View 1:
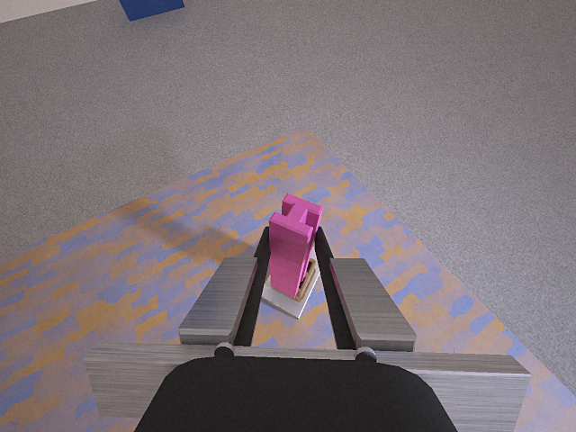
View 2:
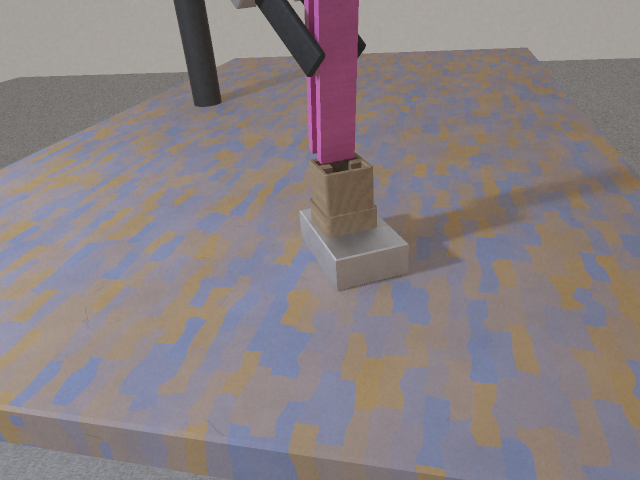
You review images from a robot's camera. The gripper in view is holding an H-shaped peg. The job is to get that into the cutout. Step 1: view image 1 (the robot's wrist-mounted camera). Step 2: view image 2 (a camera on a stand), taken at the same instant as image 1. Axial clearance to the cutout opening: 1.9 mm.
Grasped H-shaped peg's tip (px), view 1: (288, 280)
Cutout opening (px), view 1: (293, 267)
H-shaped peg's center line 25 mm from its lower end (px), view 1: (289, 269)
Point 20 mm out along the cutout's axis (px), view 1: (293, 261)
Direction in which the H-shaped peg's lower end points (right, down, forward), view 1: [-0.02, 0.63, 0.78]
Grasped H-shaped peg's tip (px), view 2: (331, 154)
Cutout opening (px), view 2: (340, 163)
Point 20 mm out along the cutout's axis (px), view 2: (338, 134)
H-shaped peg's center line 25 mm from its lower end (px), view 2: (331, 121)
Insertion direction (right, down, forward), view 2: [0.07, 0.88, 0.48]
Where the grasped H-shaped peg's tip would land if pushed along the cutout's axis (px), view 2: (331, 157)
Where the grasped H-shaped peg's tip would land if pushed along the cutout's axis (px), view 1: (288, 281)

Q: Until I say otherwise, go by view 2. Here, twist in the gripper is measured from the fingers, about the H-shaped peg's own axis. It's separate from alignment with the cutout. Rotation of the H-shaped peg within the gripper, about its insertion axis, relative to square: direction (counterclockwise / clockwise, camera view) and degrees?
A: clockwise, 25°

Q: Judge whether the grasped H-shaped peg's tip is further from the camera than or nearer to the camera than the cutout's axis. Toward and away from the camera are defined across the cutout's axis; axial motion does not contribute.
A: Further

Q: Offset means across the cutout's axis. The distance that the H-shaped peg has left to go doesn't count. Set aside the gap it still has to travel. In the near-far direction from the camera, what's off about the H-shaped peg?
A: It's too far from the camera.

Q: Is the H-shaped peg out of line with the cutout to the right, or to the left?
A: left

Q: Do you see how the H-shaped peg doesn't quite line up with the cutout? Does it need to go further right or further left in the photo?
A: It needs to go further right.

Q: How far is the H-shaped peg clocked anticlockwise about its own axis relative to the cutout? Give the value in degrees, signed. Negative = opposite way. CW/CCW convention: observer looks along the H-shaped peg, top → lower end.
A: 2

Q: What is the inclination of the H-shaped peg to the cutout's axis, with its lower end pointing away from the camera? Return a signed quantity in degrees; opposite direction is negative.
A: 8

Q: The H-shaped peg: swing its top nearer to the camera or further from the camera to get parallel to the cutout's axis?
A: Further

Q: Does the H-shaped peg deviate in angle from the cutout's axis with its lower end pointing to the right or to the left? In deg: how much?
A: Left, 3 degrees

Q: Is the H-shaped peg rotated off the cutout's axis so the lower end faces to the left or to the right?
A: Left

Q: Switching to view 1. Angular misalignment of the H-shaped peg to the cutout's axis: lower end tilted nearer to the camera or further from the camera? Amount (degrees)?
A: Nearer, 8 degrees
